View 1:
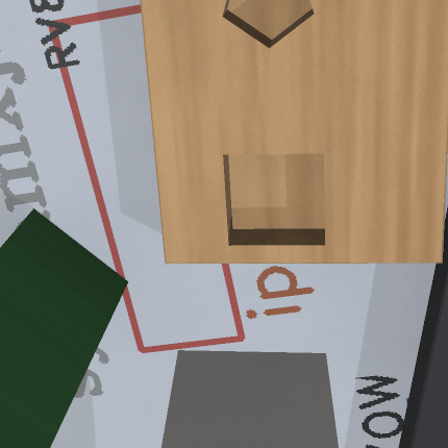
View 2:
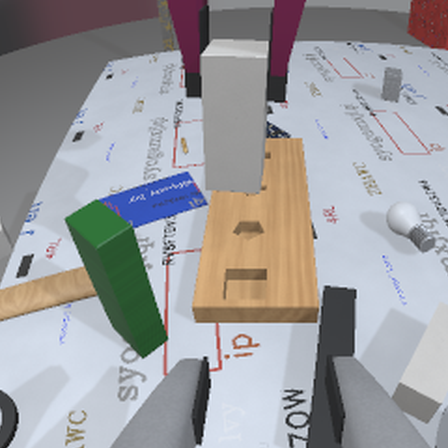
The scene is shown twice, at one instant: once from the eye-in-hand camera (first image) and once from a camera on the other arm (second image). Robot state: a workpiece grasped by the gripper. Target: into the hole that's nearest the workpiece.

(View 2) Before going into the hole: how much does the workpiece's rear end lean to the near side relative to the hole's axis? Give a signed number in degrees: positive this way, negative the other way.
+1
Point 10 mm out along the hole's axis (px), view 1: [272, 217]
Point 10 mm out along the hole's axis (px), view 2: [244, 270]
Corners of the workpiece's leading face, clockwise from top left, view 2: [214, 163], [264, 166], [259, 194], [205, 190]
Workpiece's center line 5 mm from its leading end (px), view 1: [250, 431]
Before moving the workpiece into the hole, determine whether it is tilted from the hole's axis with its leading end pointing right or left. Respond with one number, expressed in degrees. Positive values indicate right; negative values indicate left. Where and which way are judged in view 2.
-4
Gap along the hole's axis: 73.7 mm
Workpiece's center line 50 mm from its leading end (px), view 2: [237, 69]
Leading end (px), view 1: [250, 411]
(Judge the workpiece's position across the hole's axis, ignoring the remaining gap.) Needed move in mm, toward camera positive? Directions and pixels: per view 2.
-5.6 mm
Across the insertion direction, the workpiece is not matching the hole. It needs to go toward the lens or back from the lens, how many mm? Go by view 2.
Back from the lens, 5.6 mm.
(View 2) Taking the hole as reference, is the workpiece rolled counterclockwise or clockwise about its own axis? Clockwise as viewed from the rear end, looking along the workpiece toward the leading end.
Clockwise
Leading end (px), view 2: [236, 177]
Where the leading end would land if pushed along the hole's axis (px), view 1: [275, 221]
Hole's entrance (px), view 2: [245, 283]
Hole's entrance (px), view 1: [274, 200]
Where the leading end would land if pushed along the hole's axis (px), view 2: [244, 290]
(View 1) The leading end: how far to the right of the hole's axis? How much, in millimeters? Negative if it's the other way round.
+0.9
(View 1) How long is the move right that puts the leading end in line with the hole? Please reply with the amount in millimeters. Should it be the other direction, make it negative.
-0.9
